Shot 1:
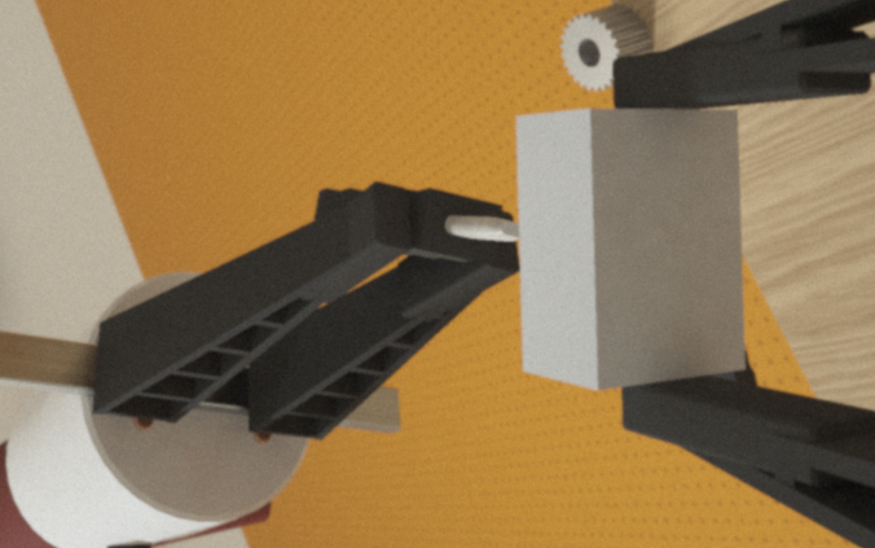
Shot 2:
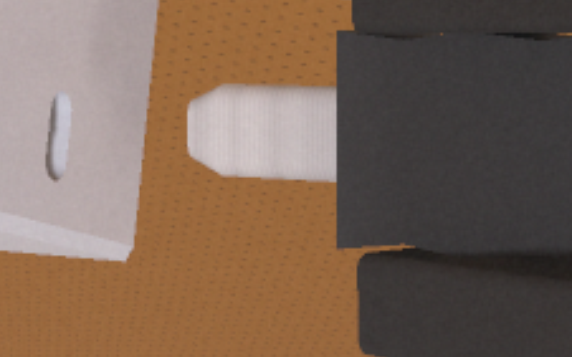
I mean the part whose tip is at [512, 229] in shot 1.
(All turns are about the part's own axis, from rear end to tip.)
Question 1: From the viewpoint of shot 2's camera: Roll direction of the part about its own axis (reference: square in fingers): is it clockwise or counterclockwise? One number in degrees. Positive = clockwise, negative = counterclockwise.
0
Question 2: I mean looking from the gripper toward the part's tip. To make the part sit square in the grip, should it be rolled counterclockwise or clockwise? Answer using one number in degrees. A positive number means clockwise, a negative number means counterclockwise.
0
